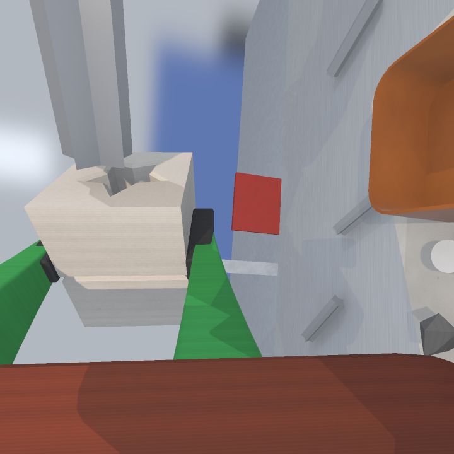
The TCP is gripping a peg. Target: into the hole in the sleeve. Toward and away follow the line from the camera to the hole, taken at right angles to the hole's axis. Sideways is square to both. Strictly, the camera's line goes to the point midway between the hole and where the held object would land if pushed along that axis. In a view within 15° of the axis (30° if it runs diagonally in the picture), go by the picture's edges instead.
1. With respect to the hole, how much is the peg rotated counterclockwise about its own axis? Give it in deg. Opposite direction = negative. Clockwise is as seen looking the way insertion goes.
-14
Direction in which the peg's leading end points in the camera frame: [-0.15, 0.82, 0.56]
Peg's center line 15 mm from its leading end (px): (91, 97)
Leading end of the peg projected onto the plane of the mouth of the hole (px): (104, 174)

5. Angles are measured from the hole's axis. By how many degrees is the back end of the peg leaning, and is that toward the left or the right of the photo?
7°, toward the right.

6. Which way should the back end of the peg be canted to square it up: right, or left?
It should be canted left.
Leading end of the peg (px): (99, 158)
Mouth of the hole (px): (125, 173)
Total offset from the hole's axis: 6 mm
